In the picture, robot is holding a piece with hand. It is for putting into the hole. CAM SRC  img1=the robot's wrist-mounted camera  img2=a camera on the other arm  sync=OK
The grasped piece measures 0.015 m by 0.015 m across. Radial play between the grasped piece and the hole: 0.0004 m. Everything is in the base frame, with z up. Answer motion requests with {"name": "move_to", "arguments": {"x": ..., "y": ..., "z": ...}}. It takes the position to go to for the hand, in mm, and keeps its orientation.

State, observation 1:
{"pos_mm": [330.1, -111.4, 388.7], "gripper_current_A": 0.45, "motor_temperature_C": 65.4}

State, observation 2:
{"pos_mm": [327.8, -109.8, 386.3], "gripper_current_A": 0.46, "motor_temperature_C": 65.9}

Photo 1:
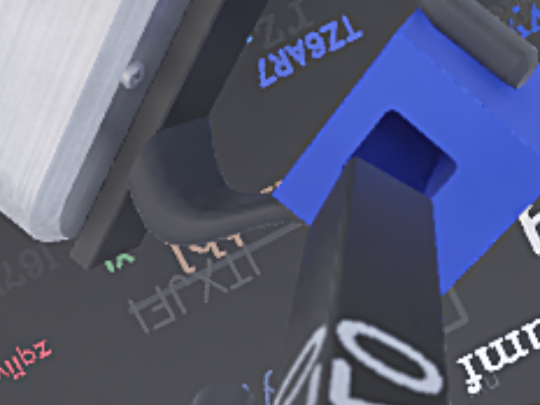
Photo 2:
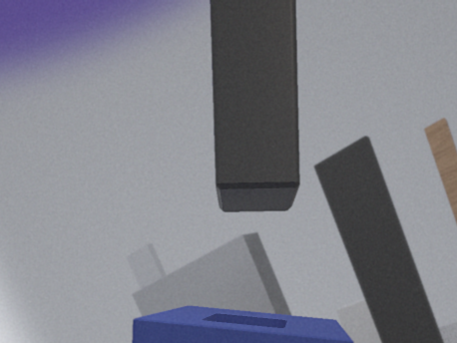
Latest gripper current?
0.46 A
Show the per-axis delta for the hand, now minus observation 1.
[-2.3, 1.6, -2.4]
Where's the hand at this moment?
[327.8, -109.8, 386.3]
